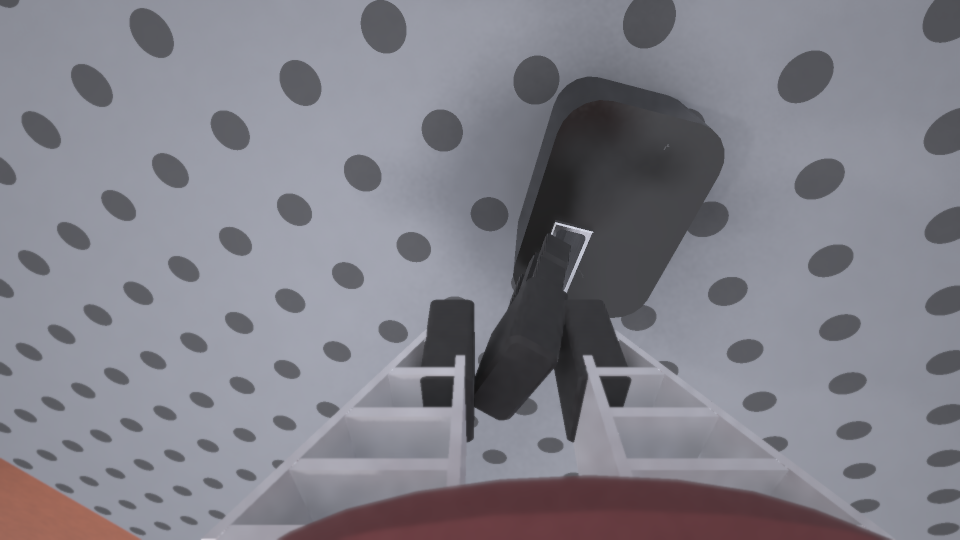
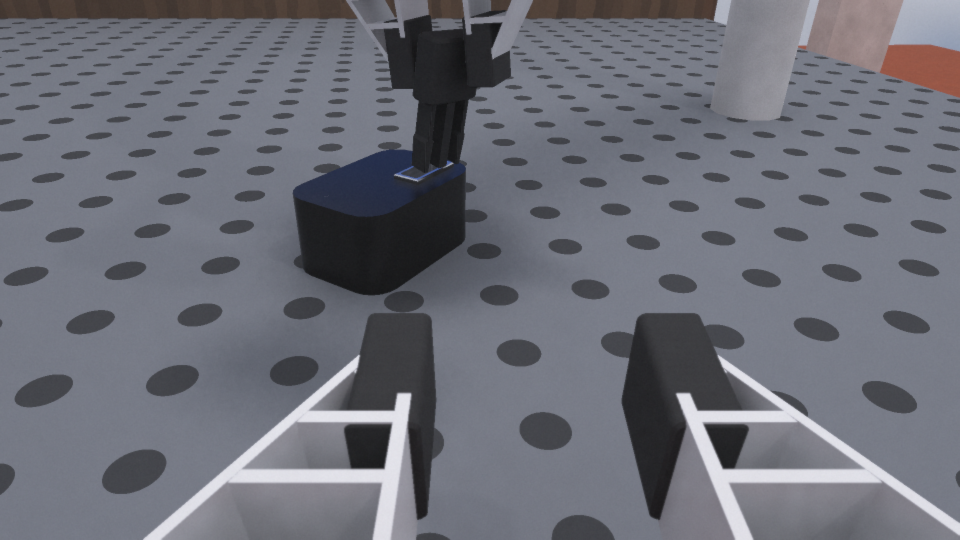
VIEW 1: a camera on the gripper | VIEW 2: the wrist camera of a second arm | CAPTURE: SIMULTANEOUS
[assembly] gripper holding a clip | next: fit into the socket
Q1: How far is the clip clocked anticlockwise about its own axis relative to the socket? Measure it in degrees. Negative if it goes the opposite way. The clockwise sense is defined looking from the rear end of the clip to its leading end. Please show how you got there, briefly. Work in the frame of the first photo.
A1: Across its leading end, its midline runs from (532, 256) to (555, 268)
Matched to the socket, that would run from (531, 258) to (556, 266)
So it's rolled about 12° clockwise
So: -12
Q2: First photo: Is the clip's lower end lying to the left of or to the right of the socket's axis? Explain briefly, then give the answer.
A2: Leading end at (544, 262), socket at (561, 262)
Gap along the axis ≈ 2.6 mm
Pushed straight in, it lands at (543, 257)
Its miss has a component of 16.8 px to the left
Scale that way ≈ 3.47 px/mm
Offset = 16.8 / 3.47 = 4.8 mm
So: left
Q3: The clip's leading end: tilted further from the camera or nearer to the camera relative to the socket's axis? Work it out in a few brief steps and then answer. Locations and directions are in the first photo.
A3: If it were straight, the clip would be seen about 33° from end-on
It's seen about 31° from end-on
Its rear end leans 33 - 31 = 2° nearer to the camera, so its leading end points further from the camera
So: further
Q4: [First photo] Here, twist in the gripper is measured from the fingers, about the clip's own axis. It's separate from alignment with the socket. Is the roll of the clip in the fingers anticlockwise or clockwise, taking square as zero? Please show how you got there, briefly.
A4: Across its leading end, its midline runs from (532, 256) to (555, 268)
Square in the fingers, that would run from (531, 260) to (557, 264)
So it's rolled about 24° clockwise
So: clockwise
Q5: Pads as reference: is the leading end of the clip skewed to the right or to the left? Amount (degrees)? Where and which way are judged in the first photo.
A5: right, 16°
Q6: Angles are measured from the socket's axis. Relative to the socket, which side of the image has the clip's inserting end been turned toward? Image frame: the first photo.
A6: Right
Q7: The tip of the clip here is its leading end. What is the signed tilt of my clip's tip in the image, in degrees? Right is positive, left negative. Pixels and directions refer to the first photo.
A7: 9°
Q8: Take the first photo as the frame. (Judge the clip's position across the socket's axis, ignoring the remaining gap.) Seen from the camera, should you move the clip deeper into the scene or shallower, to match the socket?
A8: Deeper
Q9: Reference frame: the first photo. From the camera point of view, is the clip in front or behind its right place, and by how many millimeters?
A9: In front, 1.8 mm
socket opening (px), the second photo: (424, 168)
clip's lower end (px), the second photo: (435, 164)
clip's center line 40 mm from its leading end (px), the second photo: (449, 57)
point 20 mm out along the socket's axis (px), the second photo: (423, 116)
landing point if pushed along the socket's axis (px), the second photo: (435, 170)
